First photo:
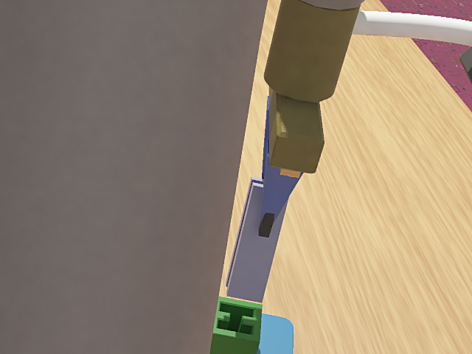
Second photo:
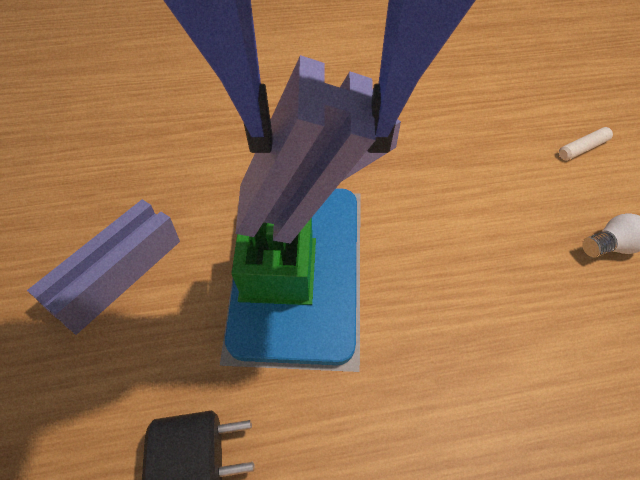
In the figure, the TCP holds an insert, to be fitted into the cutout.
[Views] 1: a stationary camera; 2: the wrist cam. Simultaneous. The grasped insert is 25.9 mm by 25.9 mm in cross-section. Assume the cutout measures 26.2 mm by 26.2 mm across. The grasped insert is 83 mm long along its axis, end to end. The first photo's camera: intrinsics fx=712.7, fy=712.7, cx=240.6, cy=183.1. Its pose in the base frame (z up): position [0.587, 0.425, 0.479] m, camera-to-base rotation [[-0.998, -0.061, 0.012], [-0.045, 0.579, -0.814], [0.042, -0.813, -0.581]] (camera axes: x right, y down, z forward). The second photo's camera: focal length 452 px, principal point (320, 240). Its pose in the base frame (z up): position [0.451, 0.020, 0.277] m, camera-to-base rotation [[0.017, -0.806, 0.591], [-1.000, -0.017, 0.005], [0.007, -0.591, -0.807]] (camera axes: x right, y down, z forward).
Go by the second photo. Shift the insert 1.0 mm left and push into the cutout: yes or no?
No. That move goes the wrong way. Tilt the insert's rear end 21° left and 8° to the far side, pivoting on its tip. Roll it 3° clockwise, as seen from its rear end. Move the insert 1.0 mm right. Then push it straight in.

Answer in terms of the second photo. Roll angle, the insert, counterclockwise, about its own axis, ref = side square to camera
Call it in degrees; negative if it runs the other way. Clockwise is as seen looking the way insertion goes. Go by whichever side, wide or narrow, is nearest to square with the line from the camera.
24
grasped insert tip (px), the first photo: (243, 292)
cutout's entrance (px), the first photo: (236, 317)
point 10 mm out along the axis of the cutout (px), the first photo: (238, 308)
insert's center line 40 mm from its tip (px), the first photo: (256, 241)
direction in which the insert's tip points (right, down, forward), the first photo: [-0.23, 0.95, 0.23]
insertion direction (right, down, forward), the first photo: [-0.19, 0.79, 0.58]
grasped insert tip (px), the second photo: (265, 213)
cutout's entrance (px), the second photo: (272, 241)
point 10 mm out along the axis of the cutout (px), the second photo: (271, 232)
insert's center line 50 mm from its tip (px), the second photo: (301, 155)
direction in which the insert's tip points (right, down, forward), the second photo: [-0.38, 0.39, 0.84]
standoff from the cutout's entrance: 28.0 mm
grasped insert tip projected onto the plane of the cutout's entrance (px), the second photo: (270, 241)
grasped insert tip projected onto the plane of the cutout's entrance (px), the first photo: (236, 318)
